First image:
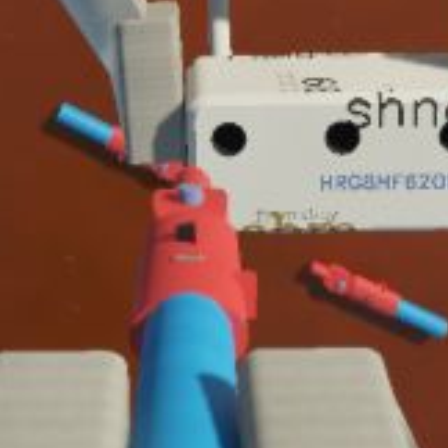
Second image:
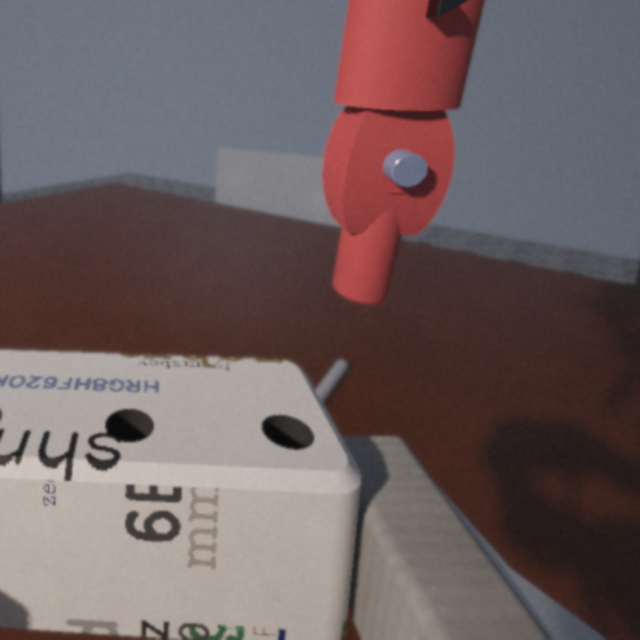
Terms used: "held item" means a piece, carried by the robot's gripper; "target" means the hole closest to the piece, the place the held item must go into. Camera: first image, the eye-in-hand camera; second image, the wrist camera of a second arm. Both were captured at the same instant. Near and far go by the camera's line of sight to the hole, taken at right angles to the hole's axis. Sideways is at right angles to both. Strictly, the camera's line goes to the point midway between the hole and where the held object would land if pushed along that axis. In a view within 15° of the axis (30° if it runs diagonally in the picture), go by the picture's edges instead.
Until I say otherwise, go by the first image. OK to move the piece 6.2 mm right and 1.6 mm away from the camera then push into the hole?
No. Swing the piece's rear end 8 degrees away from the camera, pivoting on its leading end. Then make that move, and push it straight in.
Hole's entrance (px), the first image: (228, 139)
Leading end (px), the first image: (191, 185)
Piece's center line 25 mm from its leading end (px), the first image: (190, 257)
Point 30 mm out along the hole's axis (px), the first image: (240, 235)
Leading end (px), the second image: (360, 290)
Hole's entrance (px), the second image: (287, 431)
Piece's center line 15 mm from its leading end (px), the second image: (385, 157)
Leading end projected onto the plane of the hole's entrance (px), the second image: (345, 441)
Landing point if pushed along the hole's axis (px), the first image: (191, 132)
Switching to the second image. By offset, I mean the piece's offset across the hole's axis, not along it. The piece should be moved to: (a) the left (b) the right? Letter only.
a
